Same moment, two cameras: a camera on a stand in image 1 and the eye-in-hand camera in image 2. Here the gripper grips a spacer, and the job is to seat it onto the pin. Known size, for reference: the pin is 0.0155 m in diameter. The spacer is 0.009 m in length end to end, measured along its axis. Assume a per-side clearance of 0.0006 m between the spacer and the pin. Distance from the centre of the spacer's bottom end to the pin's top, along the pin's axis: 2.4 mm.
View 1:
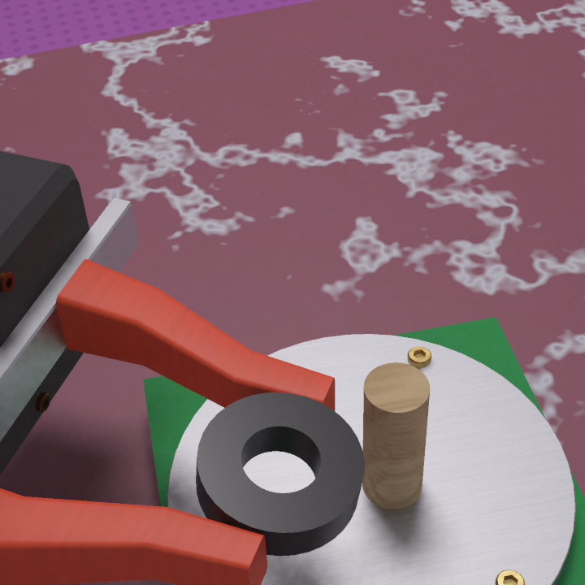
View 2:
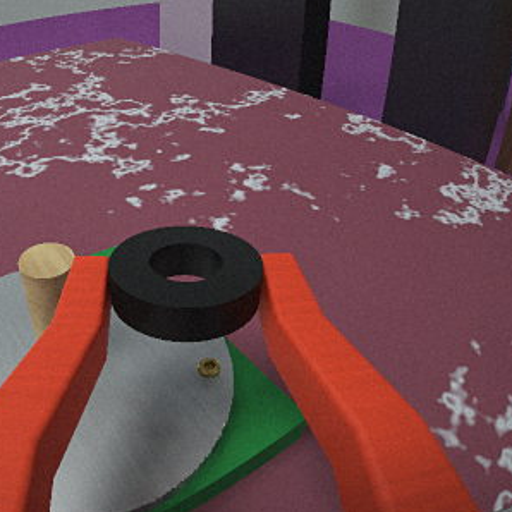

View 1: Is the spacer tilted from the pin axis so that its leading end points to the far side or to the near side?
far side

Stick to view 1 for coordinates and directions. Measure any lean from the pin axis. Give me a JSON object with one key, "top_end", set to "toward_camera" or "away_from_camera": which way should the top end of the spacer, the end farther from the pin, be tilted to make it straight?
{"top_end": "away_from_camera"}

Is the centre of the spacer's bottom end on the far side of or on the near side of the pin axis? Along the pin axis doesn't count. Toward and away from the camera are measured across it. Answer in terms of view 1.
near side

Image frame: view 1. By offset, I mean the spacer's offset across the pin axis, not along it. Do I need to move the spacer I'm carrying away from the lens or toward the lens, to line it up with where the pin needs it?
I need to move it away from the lens.
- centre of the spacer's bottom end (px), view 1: (277, 483)
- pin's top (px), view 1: (396, 387)
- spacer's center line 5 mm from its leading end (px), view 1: (279, 470)
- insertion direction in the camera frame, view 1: [0.04, 0.72, 0.69]
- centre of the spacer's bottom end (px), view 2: (185, 294)
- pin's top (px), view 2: (46, 259)
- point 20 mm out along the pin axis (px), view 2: (35, 196)
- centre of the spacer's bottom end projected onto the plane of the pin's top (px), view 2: (184, 301)
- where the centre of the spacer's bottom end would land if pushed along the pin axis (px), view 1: (278, 490)

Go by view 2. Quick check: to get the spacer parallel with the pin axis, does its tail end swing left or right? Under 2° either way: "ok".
ok
